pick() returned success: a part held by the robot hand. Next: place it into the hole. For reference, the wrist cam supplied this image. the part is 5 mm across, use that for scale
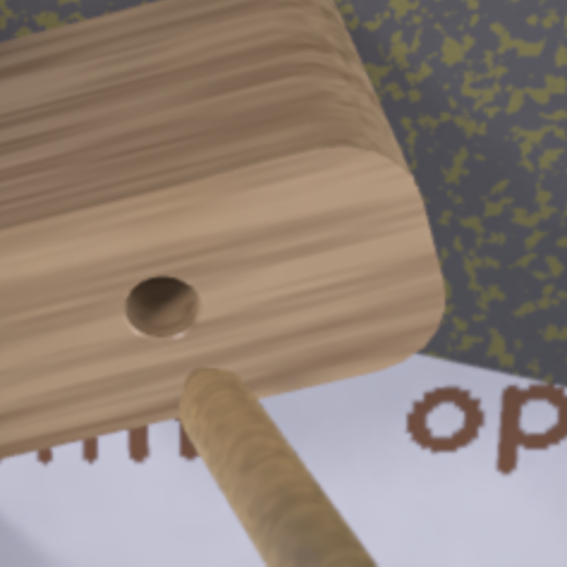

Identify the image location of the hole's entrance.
(162, 309)
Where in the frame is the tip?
(200, 384)
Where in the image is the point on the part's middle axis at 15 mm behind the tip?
(289, 518)
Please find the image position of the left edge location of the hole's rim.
(125, 314)
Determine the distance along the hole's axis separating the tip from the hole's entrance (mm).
7 mm
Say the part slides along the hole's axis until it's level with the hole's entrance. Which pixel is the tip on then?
(187, 308)
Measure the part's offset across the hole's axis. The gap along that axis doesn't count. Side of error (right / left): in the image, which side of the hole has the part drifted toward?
Right
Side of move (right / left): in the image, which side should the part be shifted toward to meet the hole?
Left
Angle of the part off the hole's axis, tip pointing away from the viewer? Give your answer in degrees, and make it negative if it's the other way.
14
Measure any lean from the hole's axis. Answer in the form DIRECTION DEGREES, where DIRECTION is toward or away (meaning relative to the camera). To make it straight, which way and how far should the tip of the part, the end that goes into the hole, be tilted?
toward 14
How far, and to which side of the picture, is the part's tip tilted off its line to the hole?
14° to the left
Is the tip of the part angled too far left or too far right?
Too far left
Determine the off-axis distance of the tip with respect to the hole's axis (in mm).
2 mm
